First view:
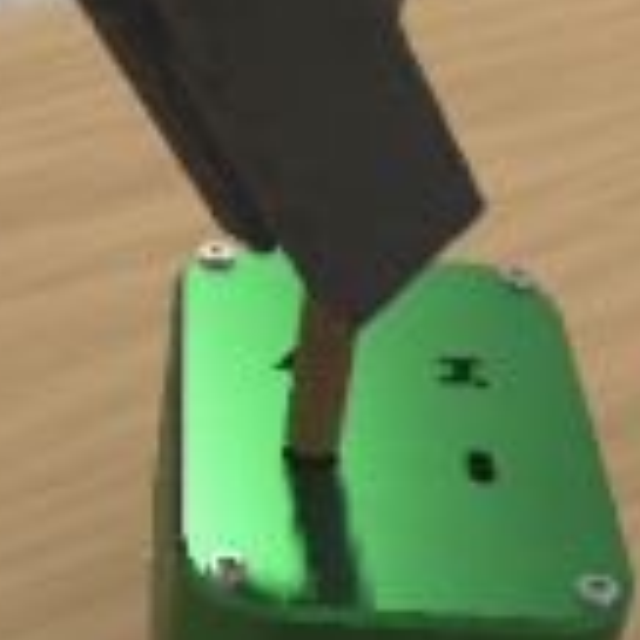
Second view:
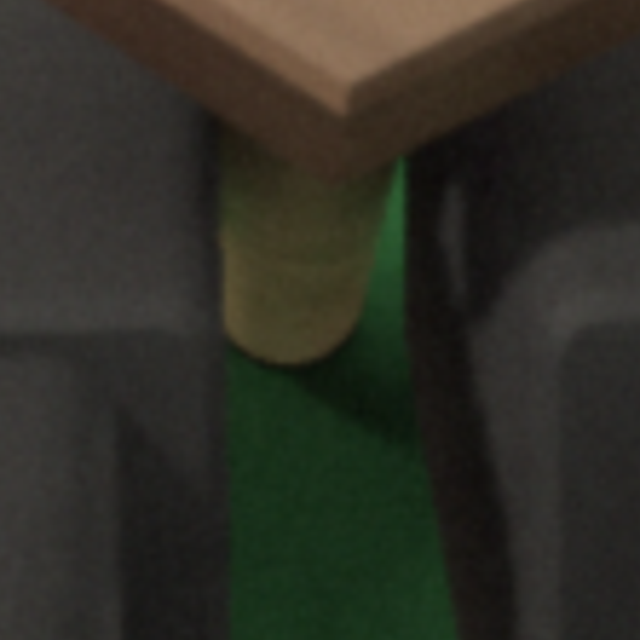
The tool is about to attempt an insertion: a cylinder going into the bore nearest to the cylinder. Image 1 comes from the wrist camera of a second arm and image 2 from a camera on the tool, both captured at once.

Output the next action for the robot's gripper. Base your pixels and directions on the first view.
It's lined up and straight, so guide it straight in.
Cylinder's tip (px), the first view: (311, 437)
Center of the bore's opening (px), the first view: (310, 456)
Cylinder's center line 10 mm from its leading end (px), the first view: (322, 362)
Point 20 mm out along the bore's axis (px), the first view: (332, 304)
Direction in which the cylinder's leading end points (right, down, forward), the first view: [-0.01, 0.87, 0.50]
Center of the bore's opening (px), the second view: (288, 293)
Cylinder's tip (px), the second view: (287, 285)
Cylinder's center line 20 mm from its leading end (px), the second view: (301, 185)
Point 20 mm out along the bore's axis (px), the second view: (302, 197)
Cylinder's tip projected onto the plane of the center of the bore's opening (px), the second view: (286, 295)
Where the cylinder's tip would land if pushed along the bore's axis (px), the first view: (309, 455)
